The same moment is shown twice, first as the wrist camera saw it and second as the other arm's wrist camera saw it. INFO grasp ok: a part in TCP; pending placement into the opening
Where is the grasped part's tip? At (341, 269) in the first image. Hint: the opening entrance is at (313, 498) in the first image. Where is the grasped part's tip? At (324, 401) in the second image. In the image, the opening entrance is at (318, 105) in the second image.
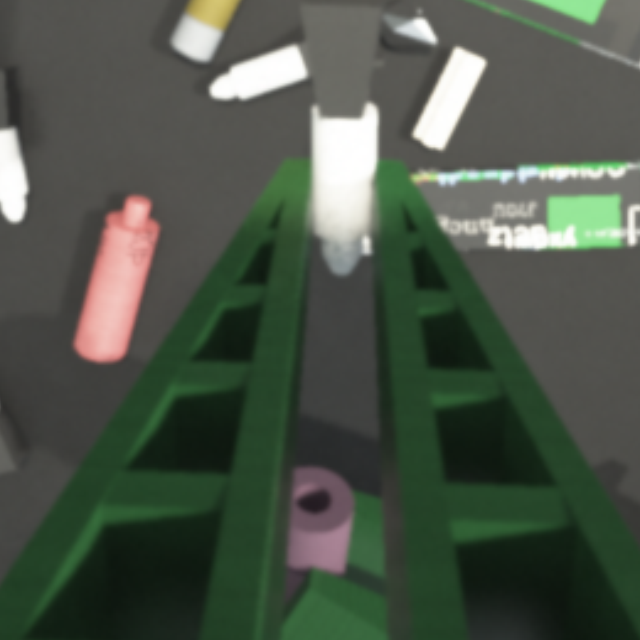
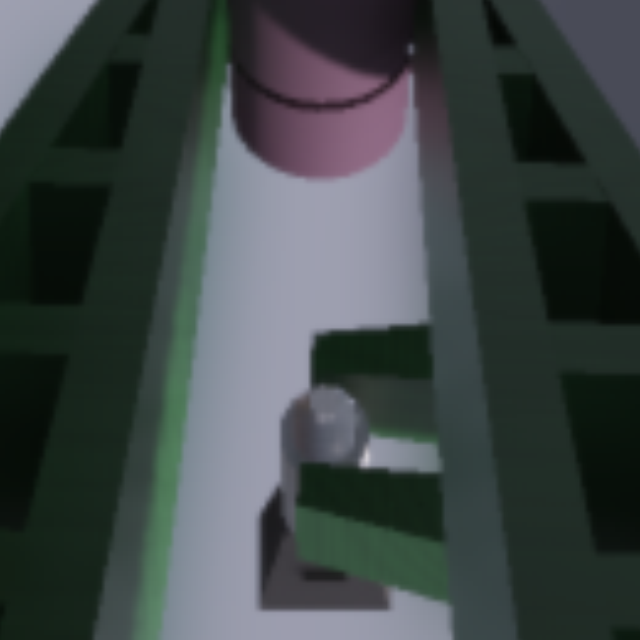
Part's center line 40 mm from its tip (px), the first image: (346, 38)
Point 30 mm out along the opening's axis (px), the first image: (330, 365)
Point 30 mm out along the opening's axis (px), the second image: (314, 297)
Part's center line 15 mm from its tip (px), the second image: (324, 458)
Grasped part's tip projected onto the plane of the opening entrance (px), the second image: (334, 103)
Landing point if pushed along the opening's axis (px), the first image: (311, 504)

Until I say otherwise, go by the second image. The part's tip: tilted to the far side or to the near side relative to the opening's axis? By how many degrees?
Near side, 5 deg

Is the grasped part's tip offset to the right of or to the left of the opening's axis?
Right

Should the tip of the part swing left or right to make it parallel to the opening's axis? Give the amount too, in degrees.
Right, 1 deg
